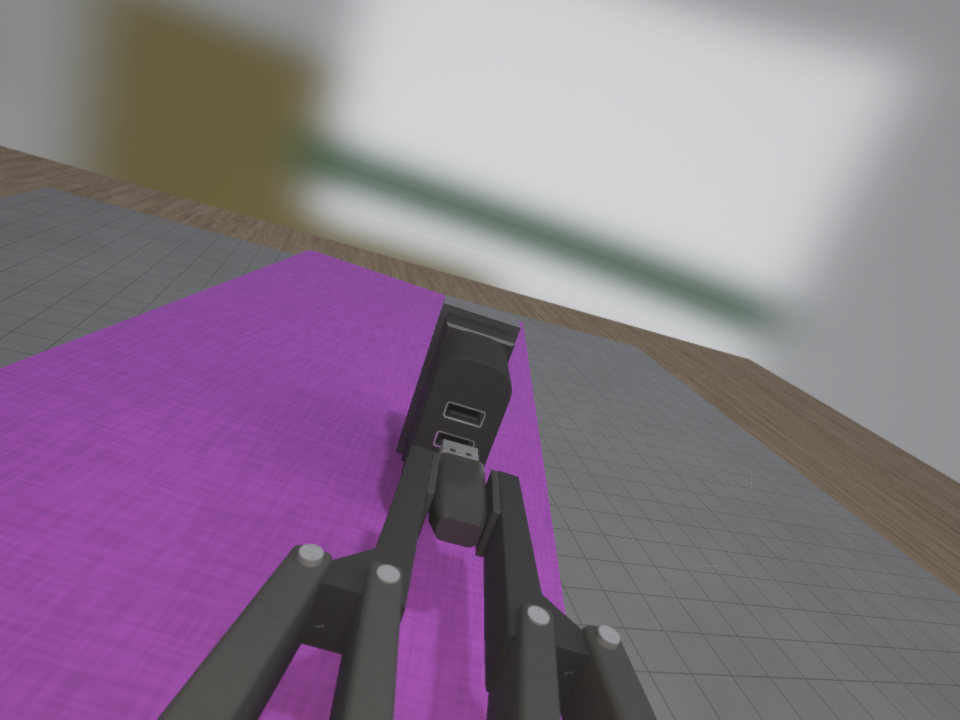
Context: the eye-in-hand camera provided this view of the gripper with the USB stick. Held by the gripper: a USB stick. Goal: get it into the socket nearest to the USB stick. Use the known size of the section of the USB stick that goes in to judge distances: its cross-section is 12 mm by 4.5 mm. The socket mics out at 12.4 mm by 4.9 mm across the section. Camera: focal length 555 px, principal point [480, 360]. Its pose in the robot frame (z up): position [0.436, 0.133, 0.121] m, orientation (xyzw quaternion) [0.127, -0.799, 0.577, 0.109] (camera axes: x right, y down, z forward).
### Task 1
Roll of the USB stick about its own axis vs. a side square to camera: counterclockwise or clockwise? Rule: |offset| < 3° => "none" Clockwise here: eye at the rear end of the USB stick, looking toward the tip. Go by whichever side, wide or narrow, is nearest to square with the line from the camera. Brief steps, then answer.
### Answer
Across its tip, its midline runs from [441, 444] to [475, 453]
Square to the camera, that would run from [440, 449] to [476, 449]
So it's rolled about 18° clockwise
Final answer: Clockwise
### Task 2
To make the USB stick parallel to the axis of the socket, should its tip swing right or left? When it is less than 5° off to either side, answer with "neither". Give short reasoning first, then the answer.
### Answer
Tip at [458, 449]
30 mm back along its center line: [458, 504]
If it were straight, that would be at [456, 501]
The difference has a component of 2.2 px right
At about 3.6 px/mm, that's 2.2 / 3.6 = 0.6 mm
Its rear end leans asin(0.6 / 30) = 1° that way, so its tip points left
Final answer: neither
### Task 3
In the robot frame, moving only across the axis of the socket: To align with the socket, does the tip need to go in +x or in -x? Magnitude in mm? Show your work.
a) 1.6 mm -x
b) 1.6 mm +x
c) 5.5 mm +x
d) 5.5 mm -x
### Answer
Move right ≈ -1.6 mm, along [-0.96, -0.09, 0.26]
Move away from the camera ≈ -0.2 mm, along [-0.26, -0.03, -0.97]
x: -1.6 × -0.96 + -0.2 × -0.26 = 1.6 mm
Final answer: b
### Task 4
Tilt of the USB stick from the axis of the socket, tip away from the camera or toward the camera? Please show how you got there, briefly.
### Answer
Tip at [458, 449]
30 mm back along its center line: [458, 504]
If it were straight, that would be at [456, 501]
The difference has a component of 3.0 px away from the camera
At about 3.09 px/mm, that's 3.0 / 3.09 = 1.0 mm
Its rear end leans asin(1.0 / 30) = 2° that way, so its tip points toward the camera
Final answer: Toward
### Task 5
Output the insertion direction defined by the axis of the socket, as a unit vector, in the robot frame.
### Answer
[0.10, -1.00, 0.00]
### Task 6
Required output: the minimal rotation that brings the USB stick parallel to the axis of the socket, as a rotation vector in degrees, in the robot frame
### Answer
[1, 0, -2]
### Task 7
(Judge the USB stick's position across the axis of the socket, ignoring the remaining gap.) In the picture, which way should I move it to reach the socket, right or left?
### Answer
left
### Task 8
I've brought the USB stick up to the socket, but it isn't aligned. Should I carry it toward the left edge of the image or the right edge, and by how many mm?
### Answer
The left edge, 1.6 mm
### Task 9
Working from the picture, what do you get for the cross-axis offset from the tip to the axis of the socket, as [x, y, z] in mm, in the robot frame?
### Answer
[1.6, 0.2, -0.3]
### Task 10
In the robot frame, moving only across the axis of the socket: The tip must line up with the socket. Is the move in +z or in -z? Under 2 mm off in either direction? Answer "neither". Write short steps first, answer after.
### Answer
Move right ≈ -1.6 mm, along [-0.96, -0.09, 0.26]
Move away from the camera ≈ -0.2 mm, along [-0.26, -0.03, -0.97]
z: -1.6 × 0.26 + -0.2 × -0.97 = -0.2 mm
Final answer: neither
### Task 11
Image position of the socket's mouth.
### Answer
[454, 443]
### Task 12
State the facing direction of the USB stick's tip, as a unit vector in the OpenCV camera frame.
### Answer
[-0.03, -0.36, 0.93]
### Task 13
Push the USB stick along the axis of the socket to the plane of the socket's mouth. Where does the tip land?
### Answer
[458, 443]
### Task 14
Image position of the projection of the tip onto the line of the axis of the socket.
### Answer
[453, 448]
